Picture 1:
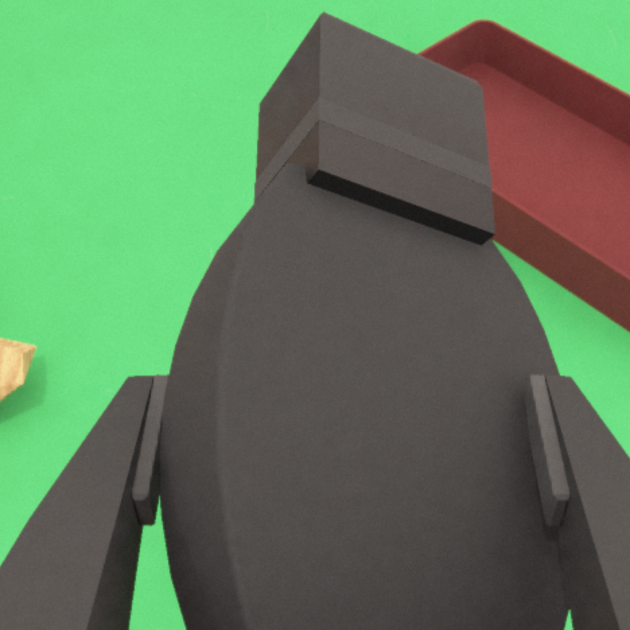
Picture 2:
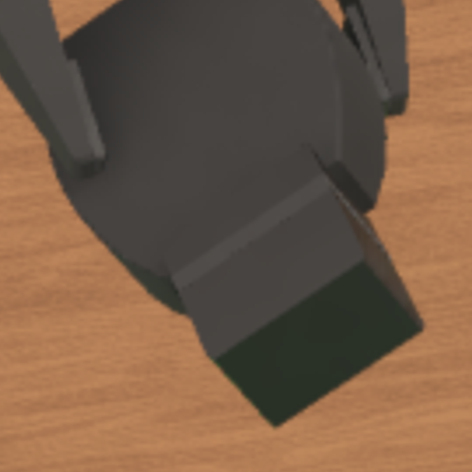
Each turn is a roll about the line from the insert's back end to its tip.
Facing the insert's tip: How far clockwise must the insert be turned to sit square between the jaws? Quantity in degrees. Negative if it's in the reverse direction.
30
